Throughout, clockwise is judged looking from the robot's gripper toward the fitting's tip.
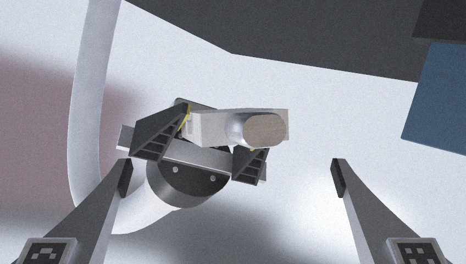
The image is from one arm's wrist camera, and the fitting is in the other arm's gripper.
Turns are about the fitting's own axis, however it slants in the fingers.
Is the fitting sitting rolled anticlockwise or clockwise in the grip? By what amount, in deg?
Clockwise, 19 degrees

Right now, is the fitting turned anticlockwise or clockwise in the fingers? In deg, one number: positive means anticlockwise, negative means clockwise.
-19

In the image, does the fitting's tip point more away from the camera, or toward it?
Toward
